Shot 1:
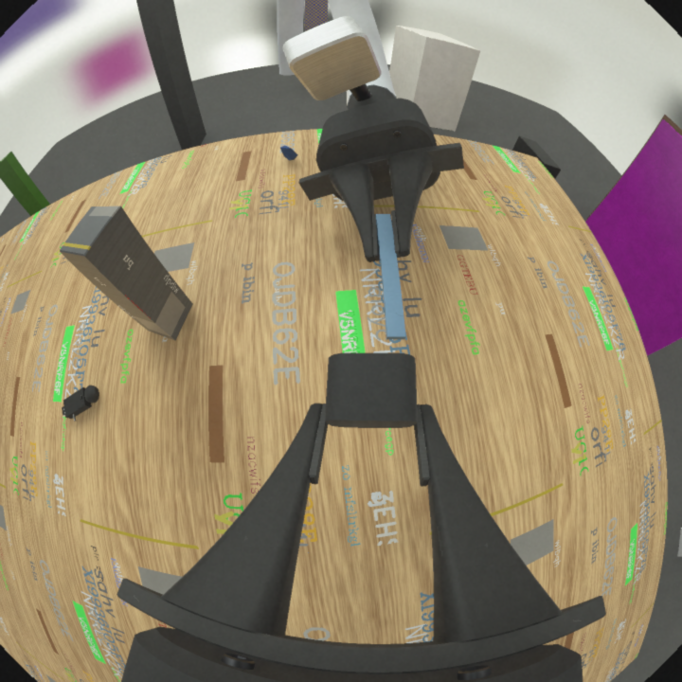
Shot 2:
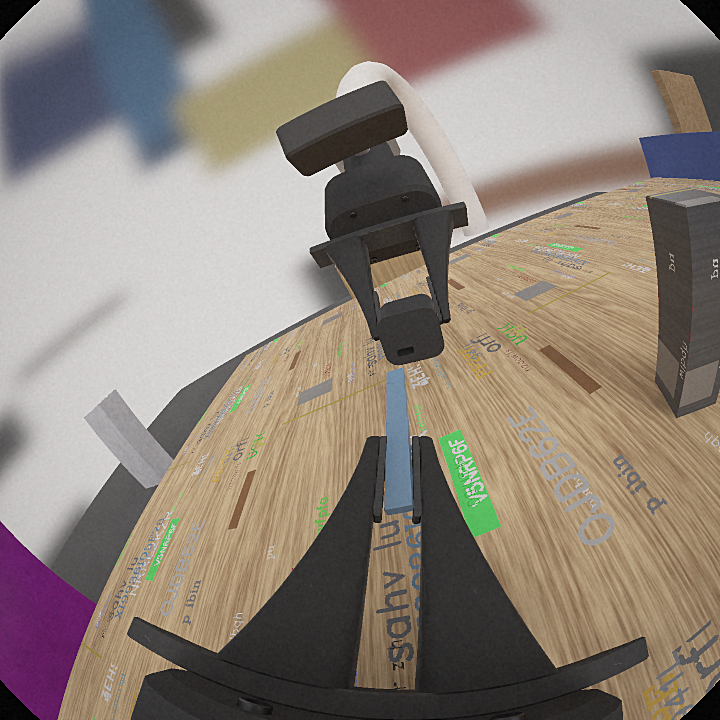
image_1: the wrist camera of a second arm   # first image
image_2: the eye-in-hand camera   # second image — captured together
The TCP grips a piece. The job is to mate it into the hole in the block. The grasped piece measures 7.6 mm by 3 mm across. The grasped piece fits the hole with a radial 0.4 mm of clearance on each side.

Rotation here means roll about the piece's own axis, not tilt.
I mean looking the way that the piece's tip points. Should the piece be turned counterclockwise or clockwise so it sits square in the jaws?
Clockwise
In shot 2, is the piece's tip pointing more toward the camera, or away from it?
Away
